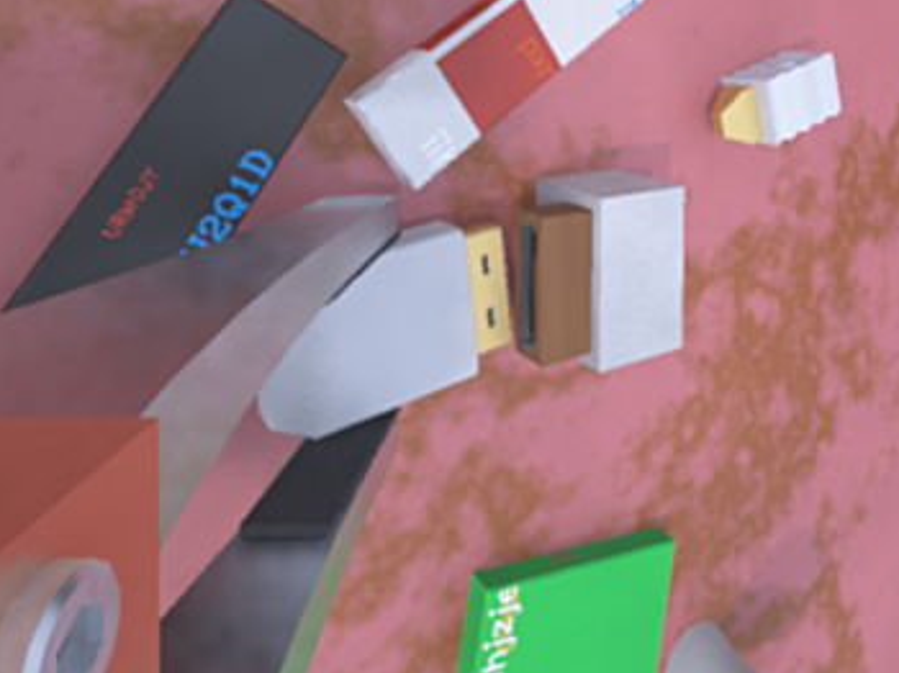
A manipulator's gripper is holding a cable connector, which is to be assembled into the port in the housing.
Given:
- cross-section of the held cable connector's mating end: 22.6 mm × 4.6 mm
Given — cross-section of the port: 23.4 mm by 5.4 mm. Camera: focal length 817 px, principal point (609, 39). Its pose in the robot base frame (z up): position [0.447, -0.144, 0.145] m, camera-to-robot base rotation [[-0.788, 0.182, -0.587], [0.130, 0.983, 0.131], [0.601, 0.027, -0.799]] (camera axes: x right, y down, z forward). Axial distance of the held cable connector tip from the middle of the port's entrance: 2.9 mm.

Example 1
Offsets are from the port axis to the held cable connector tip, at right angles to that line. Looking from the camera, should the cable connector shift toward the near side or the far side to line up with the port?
Near side
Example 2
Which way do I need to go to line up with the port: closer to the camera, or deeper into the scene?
Closer to the camera.
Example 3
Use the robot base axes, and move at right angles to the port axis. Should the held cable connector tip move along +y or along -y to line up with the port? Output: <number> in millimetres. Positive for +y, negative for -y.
0.1
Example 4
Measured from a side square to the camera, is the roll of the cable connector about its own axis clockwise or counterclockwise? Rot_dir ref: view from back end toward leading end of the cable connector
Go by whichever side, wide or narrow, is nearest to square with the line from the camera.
clockwise
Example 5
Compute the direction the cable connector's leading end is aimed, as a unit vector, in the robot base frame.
[-1.00, 0.07, -0.01]
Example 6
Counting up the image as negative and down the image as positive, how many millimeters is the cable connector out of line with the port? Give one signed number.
-1.8 mm
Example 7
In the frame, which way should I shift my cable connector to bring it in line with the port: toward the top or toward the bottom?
bottom
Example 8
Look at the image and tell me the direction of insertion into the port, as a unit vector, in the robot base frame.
[-0.98, 0.18, 0.00]
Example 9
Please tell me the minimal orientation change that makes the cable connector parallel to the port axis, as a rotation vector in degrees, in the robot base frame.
[0, 1, -6]
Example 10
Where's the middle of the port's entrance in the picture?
(528, 286)
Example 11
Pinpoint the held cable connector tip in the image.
(501, 282)
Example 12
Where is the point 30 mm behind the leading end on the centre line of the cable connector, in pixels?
(344, 333)
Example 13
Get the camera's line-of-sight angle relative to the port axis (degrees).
60 degrees
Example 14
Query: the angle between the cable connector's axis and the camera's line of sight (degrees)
64 degrees
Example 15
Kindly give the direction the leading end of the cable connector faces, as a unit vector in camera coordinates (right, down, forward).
[0.79, -0.11, 0.60]
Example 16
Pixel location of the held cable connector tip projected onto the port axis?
(514, 289)
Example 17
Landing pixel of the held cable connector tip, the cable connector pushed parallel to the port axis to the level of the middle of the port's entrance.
(514, 279)
